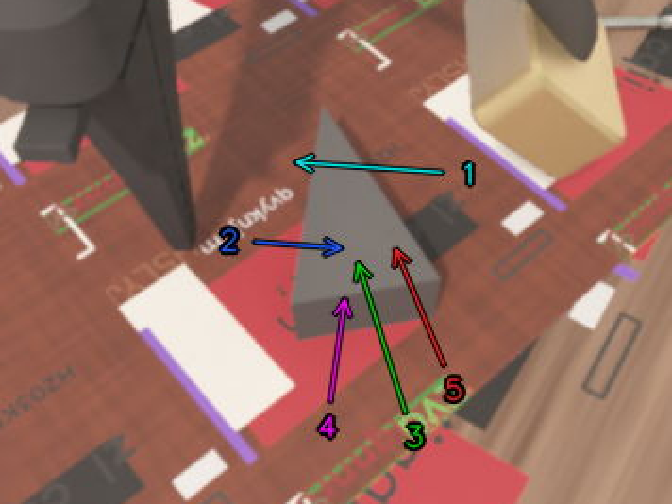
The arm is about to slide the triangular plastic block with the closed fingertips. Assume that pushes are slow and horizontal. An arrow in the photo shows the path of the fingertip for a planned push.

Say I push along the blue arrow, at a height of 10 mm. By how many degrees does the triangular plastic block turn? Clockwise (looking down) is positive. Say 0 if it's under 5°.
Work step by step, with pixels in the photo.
The push goes from [254, 241] to [340, 248].
In the photo, it goes mostly right.
The center of mass is at [350, 243]. Projected to the push's height, it's at [350, 249].
The push's line passes through the center of mass.
Pushing right, through the center of mass, slides it with almost no turn.
Answer: 0
